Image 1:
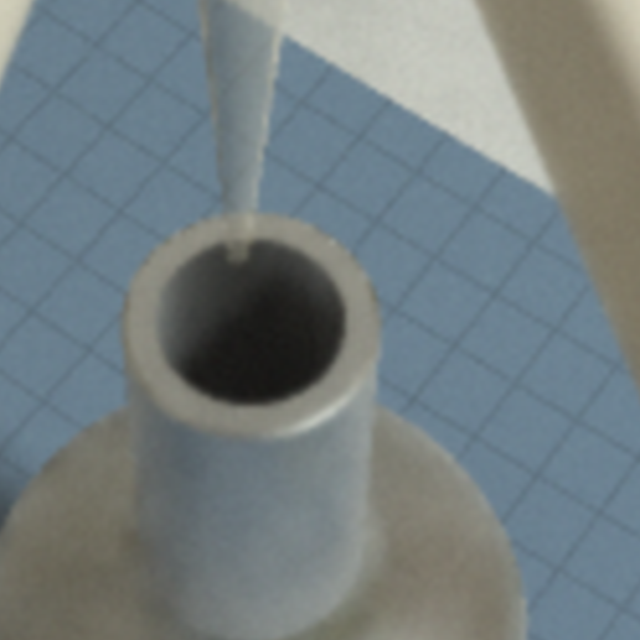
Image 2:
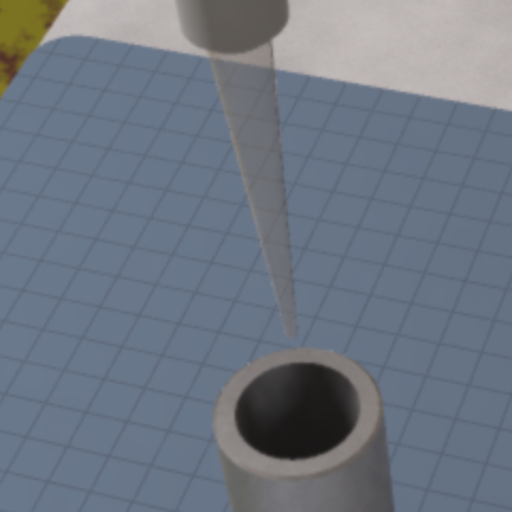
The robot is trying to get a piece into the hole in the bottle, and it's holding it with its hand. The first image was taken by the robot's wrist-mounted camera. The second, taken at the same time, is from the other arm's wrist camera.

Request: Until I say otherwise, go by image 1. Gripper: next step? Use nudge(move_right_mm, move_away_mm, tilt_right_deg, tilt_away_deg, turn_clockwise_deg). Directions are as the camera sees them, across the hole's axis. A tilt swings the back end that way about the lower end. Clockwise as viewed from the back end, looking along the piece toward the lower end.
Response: nudge(0.8, 0.6, -1, 1, 0)
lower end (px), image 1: x=238, y=254
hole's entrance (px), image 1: x=250, y=321
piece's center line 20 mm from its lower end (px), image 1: x=240, y=105
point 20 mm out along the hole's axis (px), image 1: x=250, y=181
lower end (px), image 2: x=292, y=334
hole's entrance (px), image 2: x=297, y=410
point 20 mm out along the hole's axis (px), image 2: x=276, y=281
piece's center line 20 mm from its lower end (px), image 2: x=266, y=191
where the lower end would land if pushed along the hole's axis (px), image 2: x=303, y=403
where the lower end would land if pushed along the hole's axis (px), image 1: x=239, y=329
